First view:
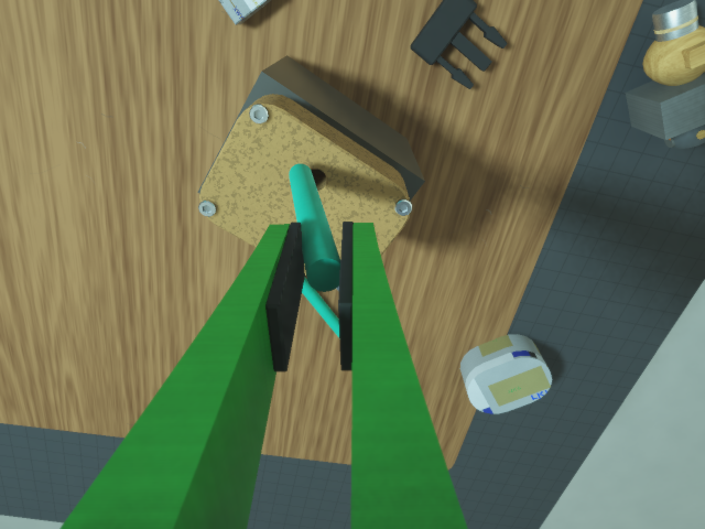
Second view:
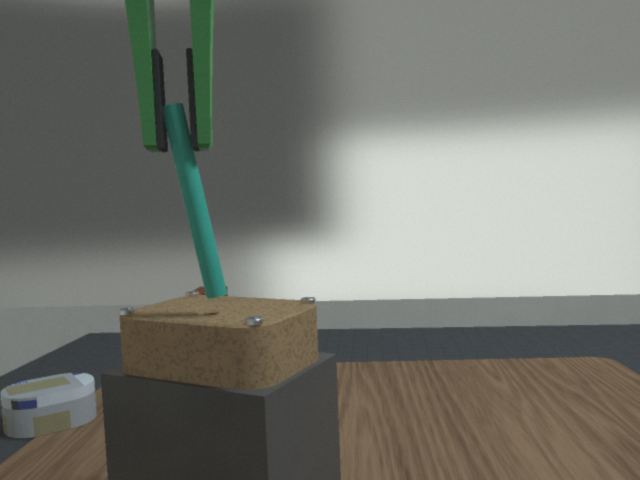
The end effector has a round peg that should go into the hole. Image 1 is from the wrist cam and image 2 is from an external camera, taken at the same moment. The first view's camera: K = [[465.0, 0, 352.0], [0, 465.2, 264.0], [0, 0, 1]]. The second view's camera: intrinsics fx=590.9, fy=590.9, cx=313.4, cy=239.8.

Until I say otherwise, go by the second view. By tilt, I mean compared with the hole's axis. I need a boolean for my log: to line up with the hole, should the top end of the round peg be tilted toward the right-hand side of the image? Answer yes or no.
yes
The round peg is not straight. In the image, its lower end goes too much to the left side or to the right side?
right
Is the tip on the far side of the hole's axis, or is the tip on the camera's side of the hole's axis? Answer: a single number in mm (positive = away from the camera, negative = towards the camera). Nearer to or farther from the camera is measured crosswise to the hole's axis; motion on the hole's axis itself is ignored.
-5
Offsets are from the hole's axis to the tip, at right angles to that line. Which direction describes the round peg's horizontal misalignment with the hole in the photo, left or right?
Right
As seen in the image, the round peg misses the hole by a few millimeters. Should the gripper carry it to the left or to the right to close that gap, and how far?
To the left, 4 mm
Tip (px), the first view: [300, 174]
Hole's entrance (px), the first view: [315, 180]
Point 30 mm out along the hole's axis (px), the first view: [308, 211]
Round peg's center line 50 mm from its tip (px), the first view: [314, 232]
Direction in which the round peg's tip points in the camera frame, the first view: [-0.17, -0.46, 0.87]
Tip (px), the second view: [217, 295]
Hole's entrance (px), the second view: [207, 313]
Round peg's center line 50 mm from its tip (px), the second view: [186, 166]
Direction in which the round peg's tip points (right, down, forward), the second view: [0.21, 0.97, 0.10]
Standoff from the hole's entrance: 7 mm
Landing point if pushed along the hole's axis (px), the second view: [218, 315]
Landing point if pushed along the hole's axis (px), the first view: [302, 168]
